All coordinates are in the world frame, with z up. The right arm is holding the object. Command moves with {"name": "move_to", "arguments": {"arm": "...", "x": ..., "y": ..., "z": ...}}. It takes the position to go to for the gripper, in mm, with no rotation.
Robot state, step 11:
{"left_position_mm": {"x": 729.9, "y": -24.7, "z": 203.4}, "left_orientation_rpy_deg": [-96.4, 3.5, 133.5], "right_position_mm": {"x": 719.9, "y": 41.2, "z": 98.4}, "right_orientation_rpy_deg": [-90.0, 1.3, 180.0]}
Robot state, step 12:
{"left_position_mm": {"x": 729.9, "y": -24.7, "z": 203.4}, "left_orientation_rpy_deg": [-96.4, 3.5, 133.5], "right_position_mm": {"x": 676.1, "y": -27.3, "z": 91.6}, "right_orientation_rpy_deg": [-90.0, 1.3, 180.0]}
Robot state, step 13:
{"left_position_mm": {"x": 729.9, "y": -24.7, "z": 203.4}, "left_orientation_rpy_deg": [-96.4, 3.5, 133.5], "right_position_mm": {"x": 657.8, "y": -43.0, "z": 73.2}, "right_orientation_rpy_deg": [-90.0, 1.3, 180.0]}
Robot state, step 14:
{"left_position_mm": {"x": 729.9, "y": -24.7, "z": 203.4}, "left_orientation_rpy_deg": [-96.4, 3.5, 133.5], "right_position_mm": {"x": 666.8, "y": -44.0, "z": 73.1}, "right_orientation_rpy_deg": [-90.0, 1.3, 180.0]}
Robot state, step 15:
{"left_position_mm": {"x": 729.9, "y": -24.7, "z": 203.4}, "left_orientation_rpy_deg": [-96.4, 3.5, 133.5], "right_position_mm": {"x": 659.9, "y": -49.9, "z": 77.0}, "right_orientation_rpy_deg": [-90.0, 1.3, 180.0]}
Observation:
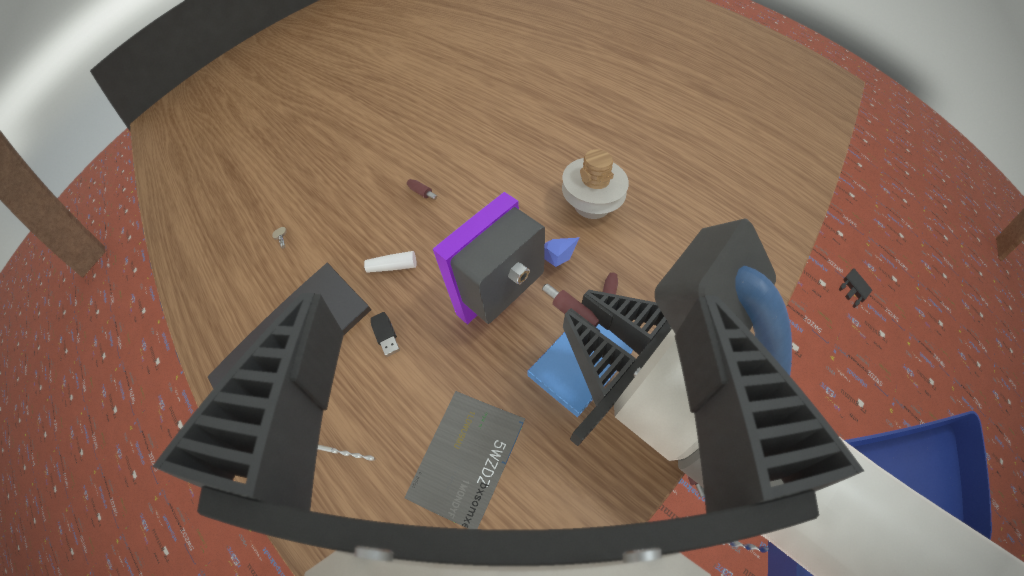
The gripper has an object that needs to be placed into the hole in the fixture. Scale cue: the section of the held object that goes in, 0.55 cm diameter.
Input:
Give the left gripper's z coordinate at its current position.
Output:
203.4

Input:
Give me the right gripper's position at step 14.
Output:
{"x": 666.8, "y": -44.0, "z": 73.1}

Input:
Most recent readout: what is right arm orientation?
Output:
[-90.0, 1.3, 180.0]
